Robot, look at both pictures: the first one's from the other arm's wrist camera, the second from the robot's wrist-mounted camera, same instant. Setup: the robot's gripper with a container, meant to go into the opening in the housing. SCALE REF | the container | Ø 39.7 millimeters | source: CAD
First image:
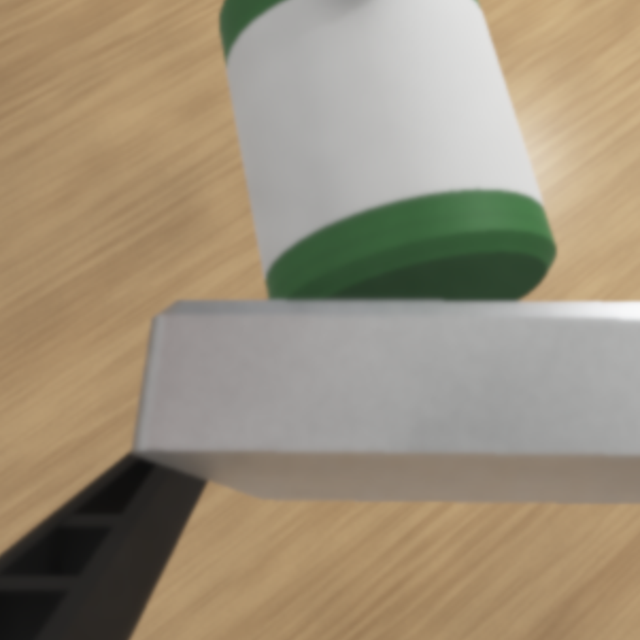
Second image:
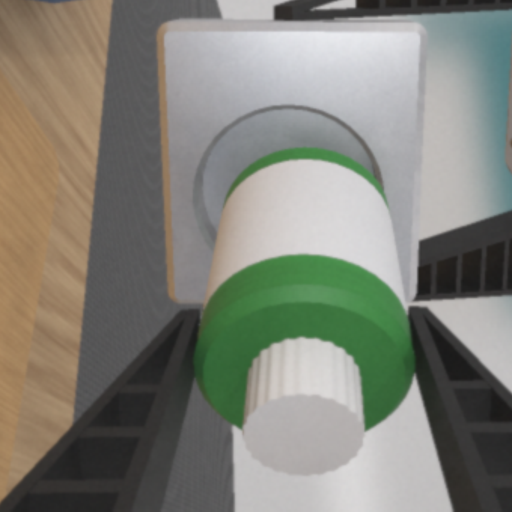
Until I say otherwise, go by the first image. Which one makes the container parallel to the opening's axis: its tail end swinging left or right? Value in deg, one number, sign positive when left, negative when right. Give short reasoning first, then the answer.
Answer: Leading end at [422, 305]
30 mm back along its center line: [374, 114]
If it were straight, that would be at [429, 106]
The difference has a component of 55.3 px left
At about 6.75 px/mm, that's 55.3 / 6.75 = 8.2 mm
Its tail end leans asin(8.2 / 30) = 16° that way, so its leading end points right
So: -16

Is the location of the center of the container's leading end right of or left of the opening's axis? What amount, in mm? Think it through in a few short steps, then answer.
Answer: Leading end at [422, 305], opening at [437, 360]
Gap along the axis ≈ 6.6 mm
Pushed straight in, it lands at [420, 353]
Its miss has a component of 17.1 px left
Scale that way ≈ 7.41 px/mm
Offset = 17.1 / 7.41 = 2.3 mm
So: left, 2.3 mm

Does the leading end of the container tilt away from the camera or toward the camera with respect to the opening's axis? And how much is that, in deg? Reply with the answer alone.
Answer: toward, 2°

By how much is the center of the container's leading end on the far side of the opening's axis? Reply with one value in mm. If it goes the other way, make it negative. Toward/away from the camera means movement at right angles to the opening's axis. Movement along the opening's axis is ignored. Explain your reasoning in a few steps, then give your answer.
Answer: The first image: leading end at [422, 305], opening at [437, 360]
The second image: leading end at [305, 215], opening at [288, 199]
Let g be the gap along the axis, d the offset away from the first image's camera, and s the offset to the right in the first image
s ≈ -2.3 mm
In the first image it looks 7.3 mm out along the axis: 0.98 g - 0.2 d = 7.3
In the second image it looks 4.4 mm across the axis (right is positive): -0.99 d - 0.13 s = 4.4
Solving: g = 6.6 mm, d = -4.1 mm
So: -4.1
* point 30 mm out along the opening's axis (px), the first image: [443, 159]
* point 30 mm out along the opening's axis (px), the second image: [286, 242]
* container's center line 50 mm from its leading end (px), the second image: [304, 375]
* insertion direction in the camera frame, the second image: [0.00, -0.23, 0.97]
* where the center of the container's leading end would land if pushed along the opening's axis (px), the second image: [305, 206]
